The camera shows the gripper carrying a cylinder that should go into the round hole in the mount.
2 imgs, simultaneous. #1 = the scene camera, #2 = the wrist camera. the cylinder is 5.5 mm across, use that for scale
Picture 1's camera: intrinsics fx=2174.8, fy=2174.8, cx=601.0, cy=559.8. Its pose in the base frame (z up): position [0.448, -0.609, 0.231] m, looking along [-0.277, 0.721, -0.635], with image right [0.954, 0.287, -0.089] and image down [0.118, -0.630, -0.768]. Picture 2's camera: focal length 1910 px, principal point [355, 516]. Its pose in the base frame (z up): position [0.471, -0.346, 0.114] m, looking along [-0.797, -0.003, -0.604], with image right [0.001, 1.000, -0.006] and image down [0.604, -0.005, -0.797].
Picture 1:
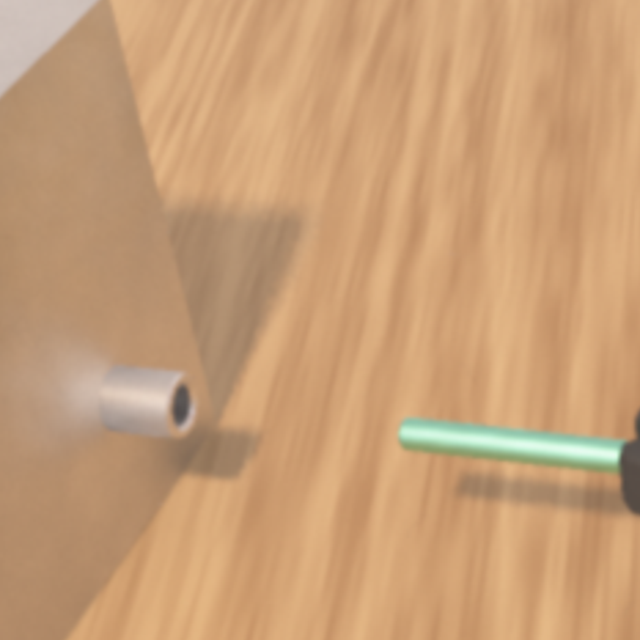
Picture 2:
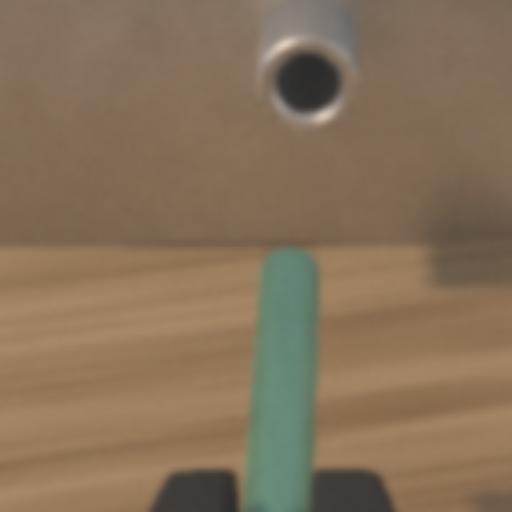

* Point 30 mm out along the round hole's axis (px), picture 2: [302, 220]
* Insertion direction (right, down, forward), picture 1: [-0.95, -0.12, 0.28]
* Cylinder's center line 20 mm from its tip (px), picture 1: [520, 446]
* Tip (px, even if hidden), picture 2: [290, 271]
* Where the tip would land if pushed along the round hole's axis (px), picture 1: [181, 408]
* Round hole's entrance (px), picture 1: [184, 405]
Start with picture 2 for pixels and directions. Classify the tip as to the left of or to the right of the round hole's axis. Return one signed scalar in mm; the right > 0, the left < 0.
-0.9
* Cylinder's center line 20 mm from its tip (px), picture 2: [283, 392]
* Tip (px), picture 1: [403, 433]
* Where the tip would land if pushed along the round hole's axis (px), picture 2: [299, 86]
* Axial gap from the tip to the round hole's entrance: 39.7 mm
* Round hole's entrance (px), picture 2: [308, 87]
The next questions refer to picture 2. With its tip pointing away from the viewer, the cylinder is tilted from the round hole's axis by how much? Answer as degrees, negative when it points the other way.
0
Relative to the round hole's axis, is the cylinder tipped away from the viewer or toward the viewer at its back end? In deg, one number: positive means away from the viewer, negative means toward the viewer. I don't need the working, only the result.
0
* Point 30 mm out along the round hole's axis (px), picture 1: [350, 424]
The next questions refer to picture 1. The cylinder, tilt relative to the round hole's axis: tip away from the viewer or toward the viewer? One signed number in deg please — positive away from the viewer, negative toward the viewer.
0
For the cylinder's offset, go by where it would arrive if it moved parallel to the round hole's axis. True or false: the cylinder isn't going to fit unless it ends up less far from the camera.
False
